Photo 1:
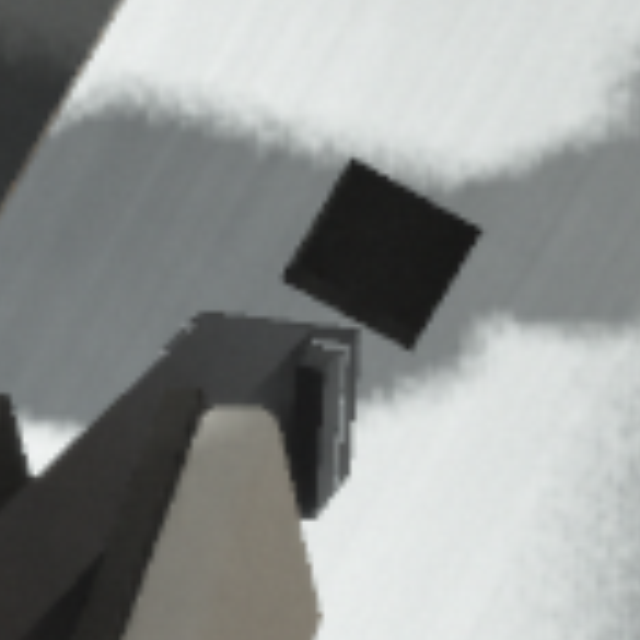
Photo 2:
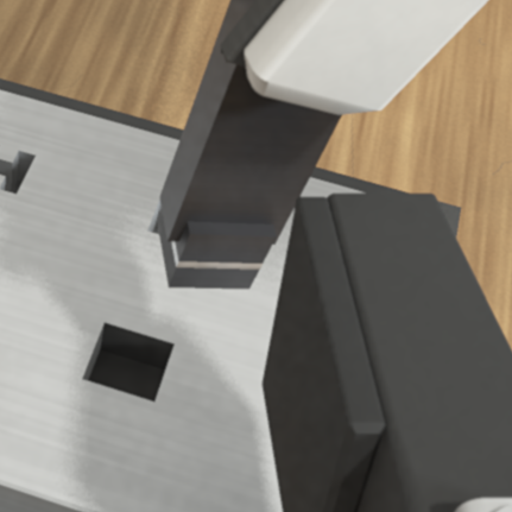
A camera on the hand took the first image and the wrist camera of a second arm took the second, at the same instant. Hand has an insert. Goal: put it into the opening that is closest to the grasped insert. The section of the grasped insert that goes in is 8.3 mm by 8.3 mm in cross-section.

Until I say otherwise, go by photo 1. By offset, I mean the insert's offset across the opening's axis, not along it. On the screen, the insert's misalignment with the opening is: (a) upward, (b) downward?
(b) downward
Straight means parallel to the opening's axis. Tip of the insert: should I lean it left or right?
Left.
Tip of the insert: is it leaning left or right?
Right.
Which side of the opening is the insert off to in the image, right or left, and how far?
Left, 3 mm
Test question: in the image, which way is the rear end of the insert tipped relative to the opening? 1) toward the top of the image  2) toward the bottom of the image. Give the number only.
2
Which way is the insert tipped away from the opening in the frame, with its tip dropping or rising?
rising
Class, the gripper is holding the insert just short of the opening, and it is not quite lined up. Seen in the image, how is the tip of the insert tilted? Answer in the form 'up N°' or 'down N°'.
up 5°
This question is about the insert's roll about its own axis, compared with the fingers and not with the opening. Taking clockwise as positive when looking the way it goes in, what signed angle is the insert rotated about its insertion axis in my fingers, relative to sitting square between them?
9°
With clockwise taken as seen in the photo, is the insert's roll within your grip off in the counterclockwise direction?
No
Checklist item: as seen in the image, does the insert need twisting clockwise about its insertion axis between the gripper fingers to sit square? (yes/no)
No
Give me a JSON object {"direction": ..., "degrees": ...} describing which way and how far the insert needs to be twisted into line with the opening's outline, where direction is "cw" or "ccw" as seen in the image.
{"direction": "cw", "degrees": 24}
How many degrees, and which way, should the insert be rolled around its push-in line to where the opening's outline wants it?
24° clockwise.
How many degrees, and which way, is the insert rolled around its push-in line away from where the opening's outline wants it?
24° counterclockwise.
